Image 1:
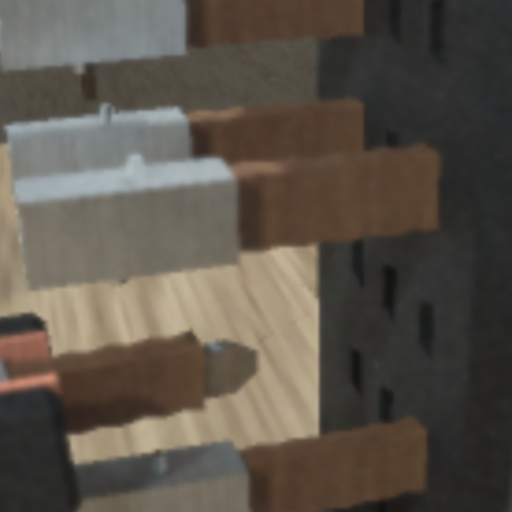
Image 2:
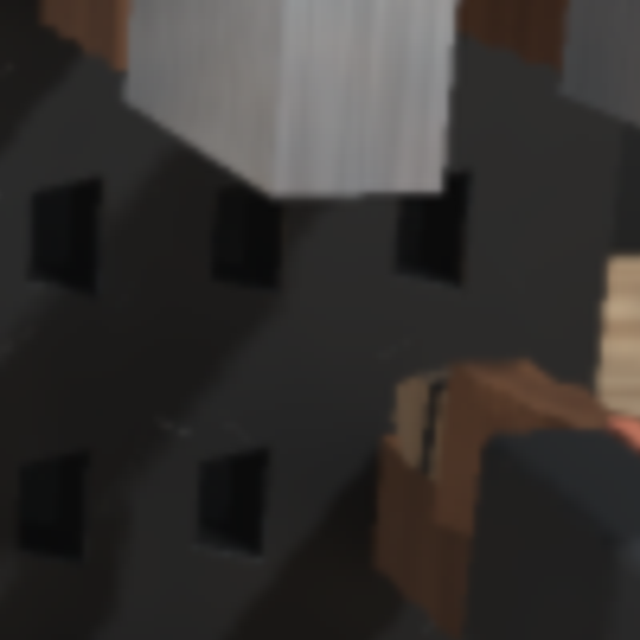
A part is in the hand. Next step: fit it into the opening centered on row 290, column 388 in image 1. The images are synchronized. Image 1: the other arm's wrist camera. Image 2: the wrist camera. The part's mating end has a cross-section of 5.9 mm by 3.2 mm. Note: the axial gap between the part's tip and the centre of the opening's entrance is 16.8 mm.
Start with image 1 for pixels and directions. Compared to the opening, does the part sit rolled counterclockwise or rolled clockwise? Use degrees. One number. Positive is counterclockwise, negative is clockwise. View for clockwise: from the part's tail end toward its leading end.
-3

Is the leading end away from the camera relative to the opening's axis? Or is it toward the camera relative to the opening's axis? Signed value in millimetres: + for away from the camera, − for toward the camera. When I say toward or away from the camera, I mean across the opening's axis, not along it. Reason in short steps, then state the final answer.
Image 1: leading end at x=256, y=358, opening at x=388, y=290
Image 2: leading end at x=408, y=401, opening at x=249, y=234
Let g be the gap along the axis, d the offset away from image 1's camera, and s the offset downward in image 1
s ≈ 5.4 mm
In image 1 it looks 15.6 mm out along the axis: 0.94 g + 0.35 d - 0.01 s = 15.6
In image 2 it looks 2.3 mm across the axis (down is positive): 0.89 d + 0.46 s = 2.3
Solving: g = 16.7 mm, d = -0.2 mm
=> -0.2

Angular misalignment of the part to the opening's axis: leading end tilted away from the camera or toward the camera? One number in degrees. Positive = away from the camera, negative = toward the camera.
6
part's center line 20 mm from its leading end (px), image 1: x=80, y=392
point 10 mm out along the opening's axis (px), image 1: x=306, y=302
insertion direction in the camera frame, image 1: [0.96, -0.12, 0.27]
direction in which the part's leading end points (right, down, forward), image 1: [0.92, -0.14, 0.37]
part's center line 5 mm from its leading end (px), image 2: x=460, y=430
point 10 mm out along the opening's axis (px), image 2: x=314, y=279
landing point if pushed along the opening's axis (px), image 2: x=290, y=312
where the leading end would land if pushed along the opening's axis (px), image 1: x=396, y=336

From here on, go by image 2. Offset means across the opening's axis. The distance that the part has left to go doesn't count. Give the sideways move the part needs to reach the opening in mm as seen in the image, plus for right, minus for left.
-2.7 mm

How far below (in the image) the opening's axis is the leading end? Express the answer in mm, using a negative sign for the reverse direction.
4.7

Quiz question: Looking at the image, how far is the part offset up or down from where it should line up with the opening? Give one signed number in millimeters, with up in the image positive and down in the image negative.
-4.7 mm
